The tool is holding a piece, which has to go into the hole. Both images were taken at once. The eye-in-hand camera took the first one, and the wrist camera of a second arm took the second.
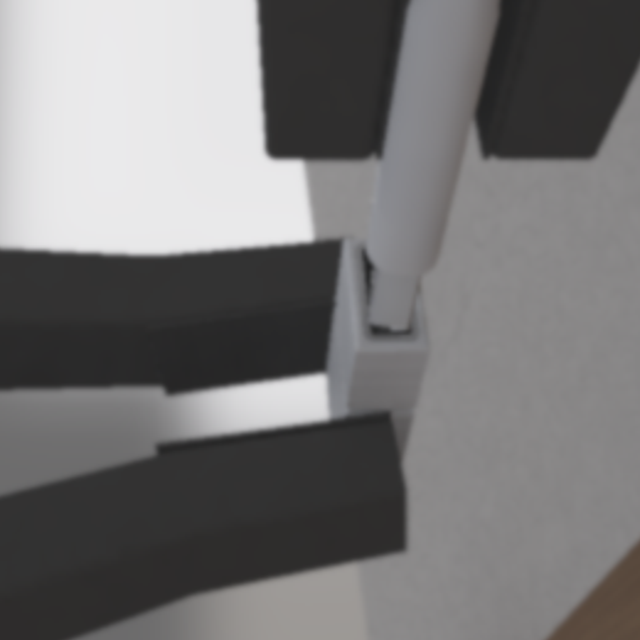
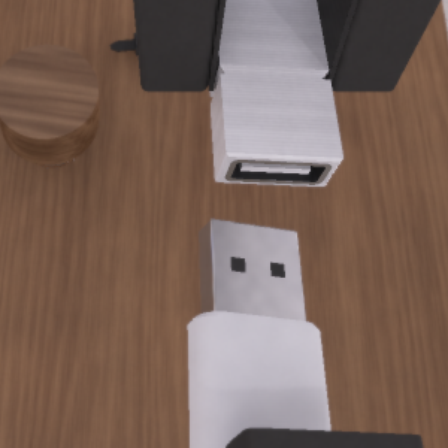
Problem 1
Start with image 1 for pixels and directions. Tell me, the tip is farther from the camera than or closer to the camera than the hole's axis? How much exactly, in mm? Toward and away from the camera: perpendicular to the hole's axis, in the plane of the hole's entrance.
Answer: Closer, 5.1 mm
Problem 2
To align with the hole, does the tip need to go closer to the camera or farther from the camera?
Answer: Farther
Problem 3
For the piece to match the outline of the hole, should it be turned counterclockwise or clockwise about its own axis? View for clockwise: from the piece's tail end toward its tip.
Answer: Counterclockwise
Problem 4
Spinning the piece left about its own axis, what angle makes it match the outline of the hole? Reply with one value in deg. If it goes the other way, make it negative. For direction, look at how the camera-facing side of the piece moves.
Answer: -12
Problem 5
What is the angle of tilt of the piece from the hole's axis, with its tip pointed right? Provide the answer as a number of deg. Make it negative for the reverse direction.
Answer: 0
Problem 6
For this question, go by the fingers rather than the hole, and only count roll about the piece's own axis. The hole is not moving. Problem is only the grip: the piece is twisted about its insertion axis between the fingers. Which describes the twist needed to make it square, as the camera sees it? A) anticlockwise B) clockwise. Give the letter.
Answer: A
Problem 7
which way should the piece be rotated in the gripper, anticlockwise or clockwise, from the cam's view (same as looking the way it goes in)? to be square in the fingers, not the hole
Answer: anticlockwise
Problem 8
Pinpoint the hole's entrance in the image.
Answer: (386, 290)
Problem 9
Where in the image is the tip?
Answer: (393, 281)
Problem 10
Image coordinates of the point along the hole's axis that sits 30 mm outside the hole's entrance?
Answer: (418, 114)
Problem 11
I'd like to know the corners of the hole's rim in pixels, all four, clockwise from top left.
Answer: (361, 248), (400, 248), (412, 335), (370, 335)
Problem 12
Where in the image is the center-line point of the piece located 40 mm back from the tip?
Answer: (448, 9)
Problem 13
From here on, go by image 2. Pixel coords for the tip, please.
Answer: (247, 230)
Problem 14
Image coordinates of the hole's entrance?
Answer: (277, 172)
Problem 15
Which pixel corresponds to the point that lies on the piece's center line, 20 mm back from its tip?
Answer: (258, 393)
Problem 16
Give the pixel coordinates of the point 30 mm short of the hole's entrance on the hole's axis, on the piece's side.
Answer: (303, 404)
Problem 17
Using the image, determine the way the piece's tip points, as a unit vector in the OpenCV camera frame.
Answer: [0.03, -0.84, 0.55]
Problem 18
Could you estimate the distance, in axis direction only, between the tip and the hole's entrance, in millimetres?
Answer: 9.0 mm
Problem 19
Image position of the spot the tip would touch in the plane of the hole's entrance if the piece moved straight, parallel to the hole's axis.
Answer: (242, 168)
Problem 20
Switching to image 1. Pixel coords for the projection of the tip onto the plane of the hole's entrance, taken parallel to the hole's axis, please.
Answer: (384, 327)
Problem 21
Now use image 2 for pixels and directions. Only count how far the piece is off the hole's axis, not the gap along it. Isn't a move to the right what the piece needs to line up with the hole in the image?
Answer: Yes
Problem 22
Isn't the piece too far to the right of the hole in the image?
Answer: No
